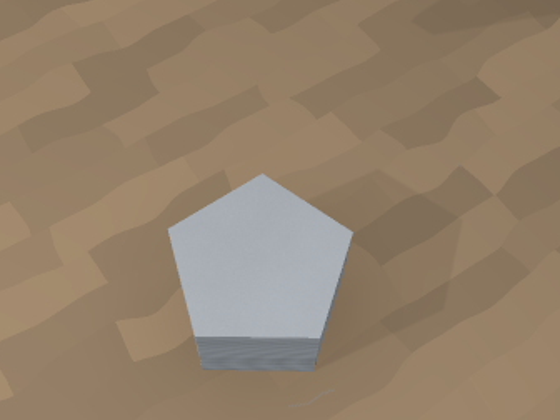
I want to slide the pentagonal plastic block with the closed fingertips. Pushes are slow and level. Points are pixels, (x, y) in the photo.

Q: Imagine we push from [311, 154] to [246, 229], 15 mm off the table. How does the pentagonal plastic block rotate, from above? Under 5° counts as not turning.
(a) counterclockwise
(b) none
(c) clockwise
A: a
